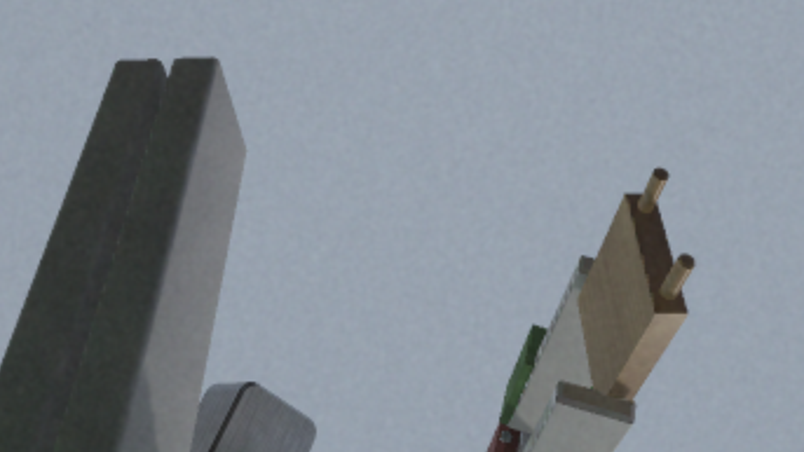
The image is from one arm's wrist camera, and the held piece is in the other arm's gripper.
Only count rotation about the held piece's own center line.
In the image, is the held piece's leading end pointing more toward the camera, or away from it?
toward
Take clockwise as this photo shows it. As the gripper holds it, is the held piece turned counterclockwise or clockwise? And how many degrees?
18° counterclockwise
